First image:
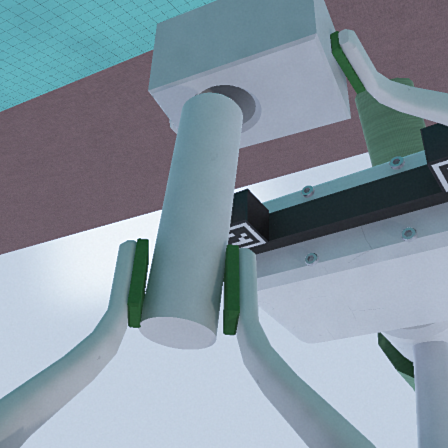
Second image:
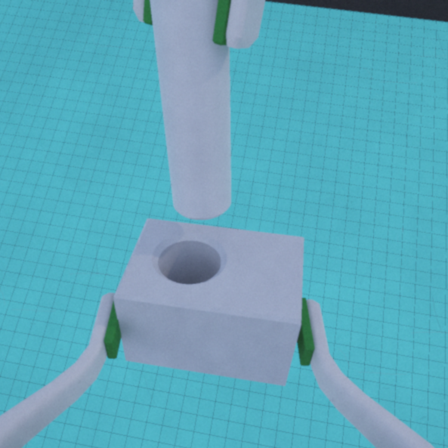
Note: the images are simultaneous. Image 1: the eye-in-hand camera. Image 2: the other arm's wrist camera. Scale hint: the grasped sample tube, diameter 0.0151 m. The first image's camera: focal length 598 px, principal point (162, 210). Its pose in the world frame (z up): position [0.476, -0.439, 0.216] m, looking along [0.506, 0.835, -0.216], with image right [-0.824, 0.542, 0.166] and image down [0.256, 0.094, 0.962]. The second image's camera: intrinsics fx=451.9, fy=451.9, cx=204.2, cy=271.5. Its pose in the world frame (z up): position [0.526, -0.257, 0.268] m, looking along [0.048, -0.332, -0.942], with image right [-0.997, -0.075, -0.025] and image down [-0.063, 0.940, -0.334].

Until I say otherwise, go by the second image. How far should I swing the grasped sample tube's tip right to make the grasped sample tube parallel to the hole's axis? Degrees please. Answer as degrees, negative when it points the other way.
-3
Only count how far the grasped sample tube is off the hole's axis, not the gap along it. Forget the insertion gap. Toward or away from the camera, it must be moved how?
Toward the camera
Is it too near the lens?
No
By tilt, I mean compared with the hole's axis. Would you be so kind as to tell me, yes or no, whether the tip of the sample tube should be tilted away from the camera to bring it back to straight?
Yes
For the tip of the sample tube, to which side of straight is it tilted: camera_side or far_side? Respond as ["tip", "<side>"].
["tip", "camera_side"]
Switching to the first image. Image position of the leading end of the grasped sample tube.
(212, 112)
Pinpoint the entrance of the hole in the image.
(224, 111)
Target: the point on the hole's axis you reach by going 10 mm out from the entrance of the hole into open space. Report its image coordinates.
(223, 140)
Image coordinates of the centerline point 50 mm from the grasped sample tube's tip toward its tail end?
(183, 295)
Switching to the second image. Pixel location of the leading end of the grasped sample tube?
(202, 204)
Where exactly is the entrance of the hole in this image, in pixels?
(189, 257)
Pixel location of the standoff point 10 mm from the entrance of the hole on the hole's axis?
(188, 227)
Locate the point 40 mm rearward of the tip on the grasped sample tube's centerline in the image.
(191, 37)
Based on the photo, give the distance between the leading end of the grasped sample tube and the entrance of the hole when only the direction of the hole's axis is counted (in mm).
9.7 mm
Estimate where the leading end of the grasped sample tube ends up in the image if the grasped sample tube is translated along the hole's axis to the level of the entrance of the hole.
(202, 233)
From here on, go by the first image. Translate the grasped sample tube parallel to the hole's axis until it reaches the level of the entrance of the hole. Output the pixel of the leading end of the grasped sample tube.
(213, 84)
